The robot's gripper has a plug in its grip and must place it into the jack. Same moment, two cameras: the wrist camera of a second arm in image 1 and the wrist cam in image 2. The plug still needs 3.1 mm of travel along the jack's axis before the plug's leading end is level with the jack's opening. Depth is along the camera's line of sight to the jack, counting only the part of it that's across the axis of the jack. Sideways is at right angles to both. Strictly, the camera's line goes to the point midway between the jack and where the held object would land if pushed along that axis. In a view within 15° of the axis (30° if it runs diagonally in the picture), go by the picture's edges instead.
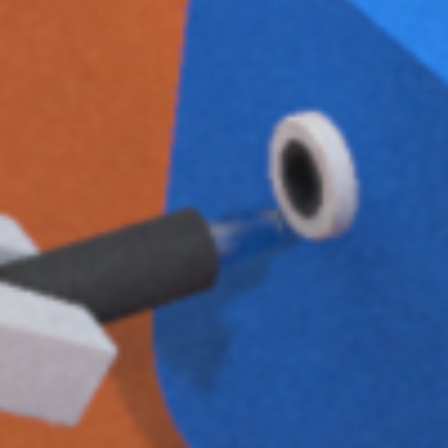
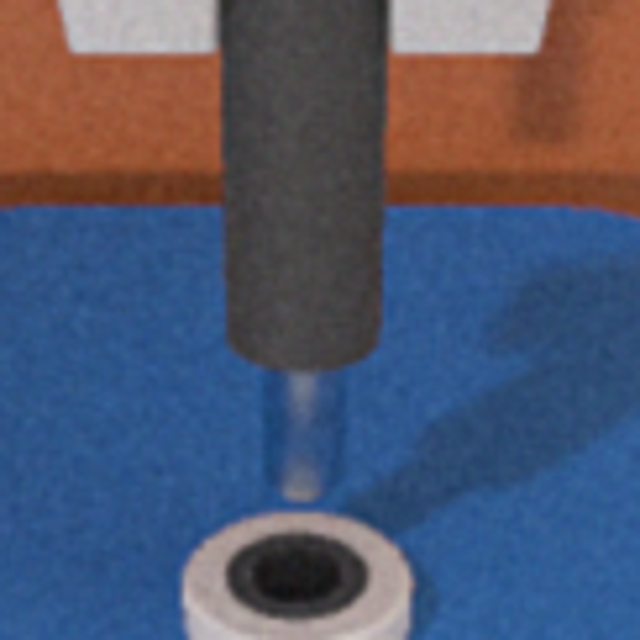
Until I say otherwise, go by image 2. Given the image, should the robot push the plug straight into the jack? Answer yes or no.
No. Swing the plug's tail end 2.8 deg to the near side, pivoting on its leading end. Shift the plug 5.9 mm to the near side. Then push it straight in.
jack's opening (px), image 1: [301, 178]
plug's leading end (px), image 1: [273, 224]
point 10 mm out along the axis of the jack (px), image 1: [233, 196]
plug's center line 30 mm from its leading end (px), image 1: [60, 292]
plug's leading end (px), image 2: [303, 484]
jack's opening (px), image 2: [297, 575]
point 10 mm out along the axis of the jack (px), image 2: [296, 446]
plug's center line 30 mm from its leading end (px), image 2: [304, 39]
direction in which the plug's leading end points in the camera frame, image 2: [0.00, 0.79, 0.62]
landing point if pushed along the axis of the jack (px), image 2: [303, 522]
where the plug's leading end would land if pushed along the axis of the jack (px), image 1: [294, 218]
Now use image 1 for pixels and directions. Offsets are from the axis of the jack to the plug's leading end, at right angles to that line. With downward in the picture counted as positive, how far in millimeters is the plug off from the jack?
+4.3 mm
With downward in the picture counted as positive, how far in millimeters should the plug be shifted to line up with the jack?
-4.3 mm
